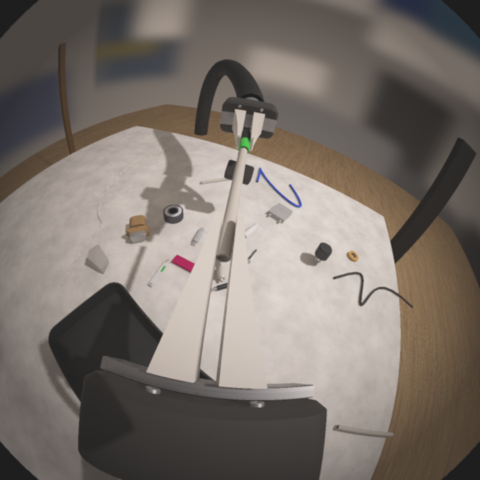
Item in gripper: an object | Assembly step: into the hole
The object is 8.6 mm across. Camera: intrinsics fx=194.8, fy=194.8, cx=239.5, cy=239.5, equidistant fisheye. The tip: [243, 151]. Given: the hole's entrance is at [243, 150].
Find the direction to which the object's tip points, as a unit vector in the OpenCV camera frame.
[0.10, -0.78, 0.62]

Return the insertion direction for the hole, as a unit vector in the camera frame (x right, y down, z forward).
[0.08, -0.79, 0.61]

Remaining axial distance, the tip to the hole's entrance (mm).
Hard to tell from this far: roughly 0 to 14 mm. A closer look would help.

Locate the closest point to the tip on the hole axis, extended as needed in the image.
[242, 154]

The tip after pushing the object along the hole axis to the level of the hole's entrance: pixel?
[243, 147]

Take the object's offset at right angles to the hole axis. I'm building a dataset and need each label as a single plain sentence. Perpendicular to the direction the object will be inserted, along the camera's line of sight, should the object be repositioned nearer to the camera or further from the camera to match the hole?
It should be repositioned further from the camera.

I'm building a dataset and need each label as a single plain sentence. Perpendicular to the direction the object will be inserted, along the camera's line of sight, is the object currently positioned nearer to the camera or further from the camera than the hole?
It is positioned nearer to the camera.
